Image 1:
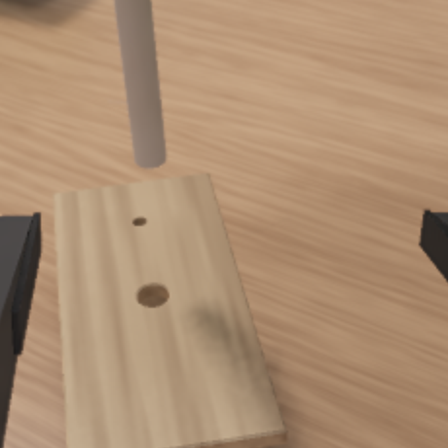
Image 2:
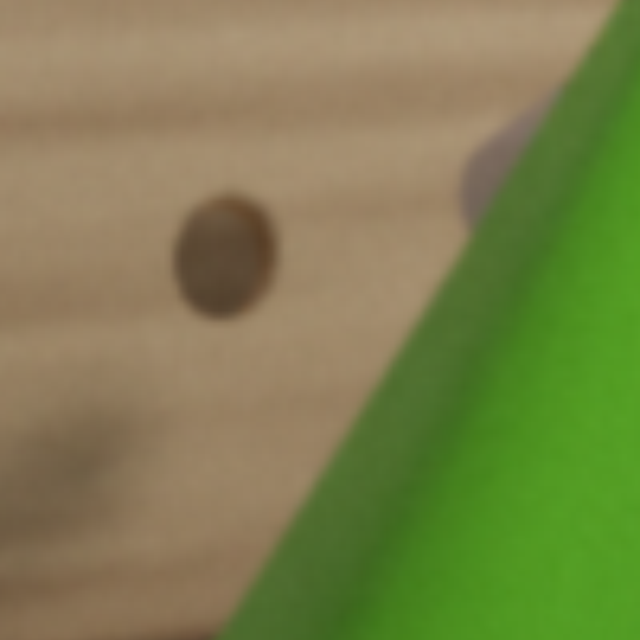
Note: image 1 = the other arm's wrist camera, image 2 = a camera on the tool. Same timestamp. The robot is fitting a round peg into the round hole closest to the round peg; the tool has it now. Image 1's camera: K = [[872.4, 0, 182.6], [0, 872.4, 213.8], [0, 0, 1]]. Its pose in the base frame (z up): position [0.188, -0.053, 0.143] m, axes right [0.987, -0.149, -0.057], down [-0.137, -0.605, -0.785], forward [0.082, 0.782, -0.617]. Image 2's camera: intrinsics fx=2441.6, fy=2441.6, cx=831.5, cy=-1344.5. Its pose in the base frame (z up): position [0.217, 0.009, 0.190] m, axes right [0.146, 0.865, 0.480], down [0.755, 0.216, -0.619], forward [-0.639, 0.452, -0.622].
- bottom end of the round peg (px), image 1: x=150, y=160
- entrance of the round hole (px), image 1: x=153, y=294
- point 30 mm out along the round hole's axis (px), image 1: x=137, y=153
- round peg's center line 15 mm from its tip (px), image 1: x=141, y=82
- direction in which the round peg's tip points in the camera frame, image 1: [0.07, 0.76, 0.65]
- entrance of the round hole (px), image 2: x=226, y=256
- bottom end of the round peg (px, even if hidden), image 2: x=508, y=196
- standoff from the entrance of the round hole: 24.3 mm
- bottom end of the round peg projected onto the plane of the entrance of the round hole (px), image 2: x=331, y=297
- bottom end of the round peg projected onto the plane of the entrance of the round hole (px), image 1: x=161, y=270
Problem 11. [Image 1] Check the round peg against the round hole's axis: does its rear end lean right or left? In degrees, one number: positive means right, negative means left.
-1
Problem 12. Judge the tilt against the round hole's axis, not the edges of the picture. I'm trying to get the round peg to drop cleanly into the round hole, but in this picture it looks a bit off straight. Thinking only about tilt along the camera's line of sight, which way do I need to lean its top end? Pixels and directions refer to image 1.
Away from the camera
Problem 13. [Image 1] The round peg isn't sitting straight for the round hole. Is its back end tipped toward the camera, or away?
Toward
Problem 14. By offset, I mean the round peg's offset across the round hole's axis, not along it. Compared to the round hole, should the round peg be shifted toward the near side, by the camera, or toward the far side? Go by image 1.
Toward the near side, 6.1 mm.
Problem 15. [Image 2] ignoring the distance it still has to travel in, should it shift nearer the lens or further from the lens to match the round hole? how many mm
nearer the lens, 4.6 mm
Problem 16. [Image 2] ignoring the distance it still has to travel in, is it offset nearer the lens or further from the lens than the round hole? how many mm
further from the lens, 4.6 mm
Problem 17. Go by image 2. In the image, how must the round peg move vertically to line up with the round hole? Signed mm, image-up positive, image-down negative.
+4.5 mm
